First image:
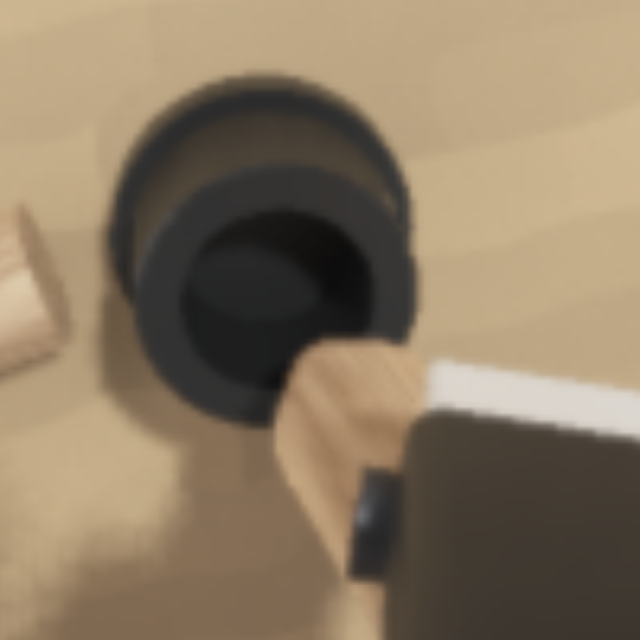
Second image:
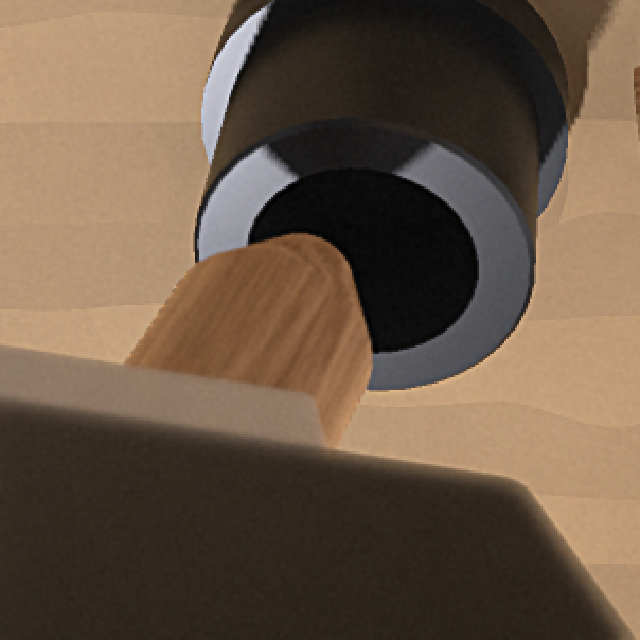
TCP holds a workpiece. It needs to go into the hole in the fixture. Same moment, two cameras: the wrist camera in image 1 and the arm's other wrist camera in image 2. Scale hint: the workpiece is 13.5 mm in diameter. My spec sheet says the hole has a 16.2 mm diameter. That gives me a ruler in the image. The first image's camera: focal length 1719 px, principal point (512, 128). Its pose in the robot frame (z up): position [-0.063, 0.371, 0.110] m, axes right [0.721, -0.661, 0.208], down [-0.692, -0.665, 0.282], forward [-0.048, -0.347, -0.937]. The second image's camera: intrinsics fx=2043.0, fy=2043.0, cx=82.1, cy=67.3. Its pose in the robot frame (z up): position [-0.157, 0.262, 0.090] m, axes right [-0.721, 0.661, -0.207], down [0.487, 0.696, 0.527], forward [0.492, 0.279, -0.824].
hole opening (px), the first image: (279, 301)
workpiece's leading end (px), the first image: (327, 376)
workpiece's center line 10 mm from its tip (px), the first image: (367, 434)
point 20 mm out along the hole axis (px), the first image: (301, 404)
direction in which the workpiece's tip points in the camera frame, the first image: [-0.40, -0.32, 0.86]
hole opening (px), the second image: (361, 263)
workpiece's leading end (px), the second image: (308, 273)
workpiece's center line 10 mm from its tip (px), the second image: (258, 357)
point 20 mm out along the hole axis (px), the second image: (330, 459)
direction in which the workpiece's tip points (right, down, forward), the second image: [0.40, -0.44, 0.80]
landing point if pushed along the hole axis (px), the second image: (319, 212)
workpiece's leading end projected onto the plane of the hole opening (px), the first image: (318, 341)
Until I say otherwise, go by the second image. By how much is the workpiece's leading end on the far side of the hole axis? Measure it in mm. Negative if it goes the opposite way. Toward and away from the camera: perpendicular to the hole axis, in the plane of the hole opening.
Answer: -3.7
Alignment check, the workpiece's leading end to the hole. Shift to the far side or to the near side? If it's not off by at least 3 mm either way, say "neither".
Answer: far side
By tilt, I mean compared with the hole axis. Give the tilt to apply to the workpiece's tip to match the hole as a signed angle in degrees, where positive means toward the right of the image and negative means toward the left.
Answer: -12°
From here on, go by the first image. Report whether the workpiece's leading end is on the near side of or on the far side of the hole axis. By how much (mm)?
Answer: 4.5 mm to the far side
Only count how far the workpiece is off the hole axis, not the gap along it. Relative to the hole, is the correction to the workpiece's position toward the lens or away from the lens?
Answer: Toward the lens
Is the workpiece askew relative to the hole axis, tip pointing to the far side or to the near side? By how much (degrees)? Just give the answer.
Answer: 5° to the near side
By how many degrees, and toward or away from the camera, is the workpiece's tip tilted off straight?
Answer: 5 degrees, toward the camera.
